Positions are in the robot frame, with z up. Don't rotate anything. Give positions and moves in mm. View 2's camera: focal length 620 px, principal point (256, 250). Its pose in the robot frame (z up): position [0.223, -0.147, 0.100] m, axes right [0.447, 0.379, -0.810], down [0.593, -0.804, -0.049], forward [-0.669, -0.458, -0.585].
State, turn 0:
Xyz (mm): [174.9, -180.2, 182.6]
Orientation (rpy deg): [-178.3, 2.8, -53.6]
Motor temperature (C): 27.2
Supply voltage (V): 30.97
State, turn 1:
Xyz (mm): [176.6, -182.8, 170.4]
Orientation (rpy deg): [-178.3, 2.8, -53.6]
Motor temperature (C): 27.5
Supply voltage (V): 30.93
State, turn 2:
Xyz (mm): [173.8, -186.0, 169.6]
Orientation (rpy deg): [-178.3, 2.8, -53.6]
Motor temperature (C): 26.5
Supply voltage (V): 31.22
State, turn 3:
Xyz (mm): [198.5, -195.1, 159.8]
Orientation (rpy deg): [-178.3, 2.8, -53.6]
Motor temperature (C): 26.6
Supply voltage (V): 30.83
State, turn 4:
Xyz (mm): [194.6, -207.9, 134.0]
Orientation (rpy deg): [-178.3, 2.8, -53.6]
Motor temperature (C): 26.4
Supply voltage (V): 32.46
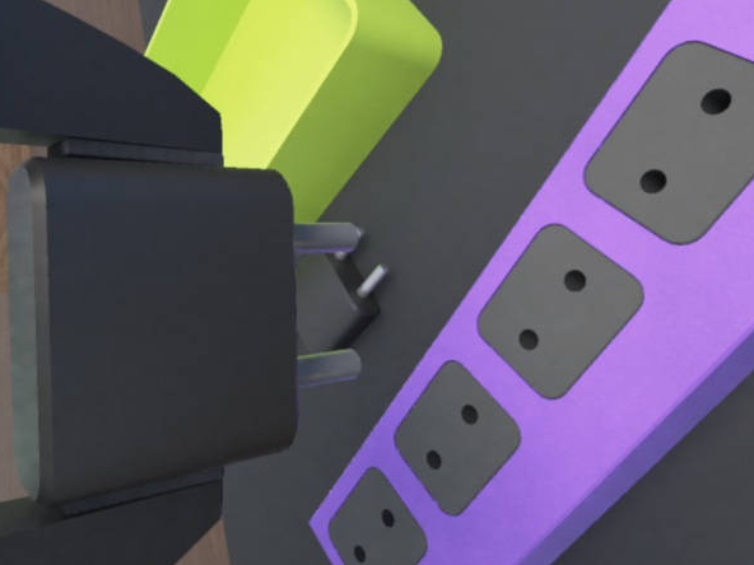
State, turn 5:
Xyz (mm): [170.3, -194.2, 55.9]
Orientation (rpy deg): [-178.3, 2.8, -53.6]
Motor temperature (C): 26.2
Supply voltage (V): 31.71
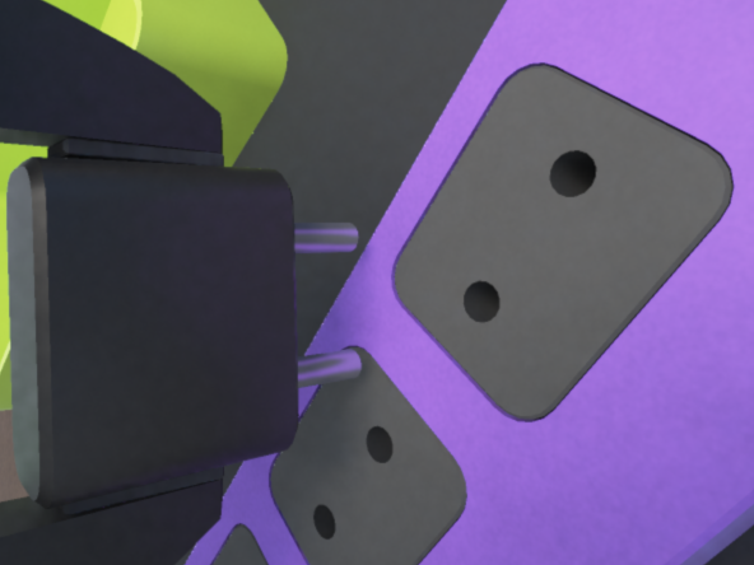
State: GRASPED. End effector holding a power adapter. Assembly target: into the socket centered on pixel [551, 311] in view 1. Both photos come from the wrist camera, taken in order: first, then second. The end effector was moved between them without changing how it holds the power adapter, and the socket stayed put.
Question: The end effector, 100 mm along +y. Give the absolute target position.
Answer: [170.3, -94.2, 55.9]
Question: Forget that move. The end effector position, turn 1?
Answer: [176.6, -182.8, 170.4]
